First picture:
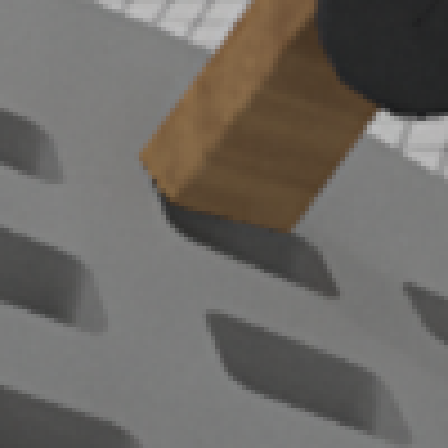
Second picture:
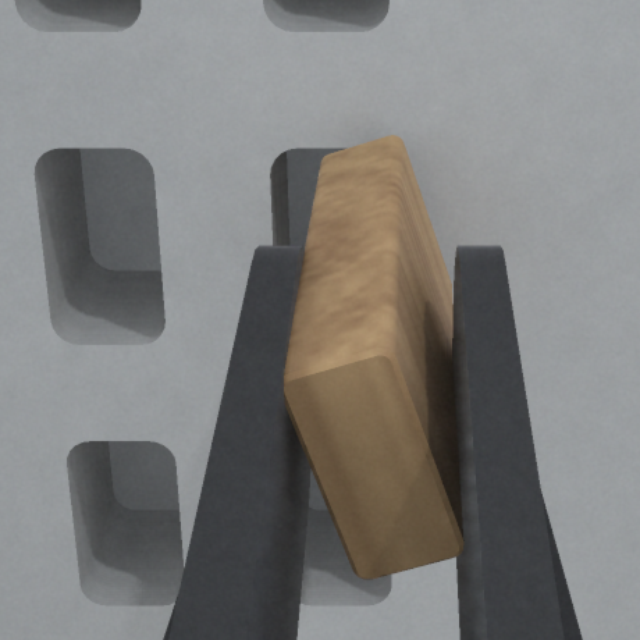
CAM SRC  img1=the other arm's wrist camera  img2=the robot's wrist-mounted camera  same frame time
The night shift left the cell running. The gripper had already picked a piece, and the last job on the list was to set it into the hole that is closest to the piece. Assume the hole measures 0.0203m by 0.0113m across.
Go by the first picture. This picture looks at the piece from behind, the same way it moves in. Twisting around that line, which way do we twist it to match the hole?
Clockwise.
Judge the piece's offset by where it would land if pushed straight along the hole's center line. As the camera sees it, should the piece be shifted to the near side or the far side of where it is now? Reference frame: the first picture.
the near side
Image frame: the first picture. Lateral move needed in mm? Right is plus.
4.9 mm
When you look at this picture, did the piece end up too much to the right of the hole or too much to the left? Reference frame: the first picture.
left
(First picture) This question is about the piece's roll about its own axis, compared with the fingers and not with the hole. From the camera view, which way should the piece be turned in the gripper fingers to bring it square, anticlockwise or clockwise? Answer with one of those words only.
clockwise
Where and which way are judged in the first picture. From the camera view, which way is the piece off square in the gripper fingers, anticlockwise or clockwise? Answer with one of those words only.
anticlockwise
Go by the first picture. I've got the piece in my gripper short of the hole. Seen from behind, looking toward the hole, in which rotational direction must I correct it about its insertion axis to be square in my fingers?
Clockwise
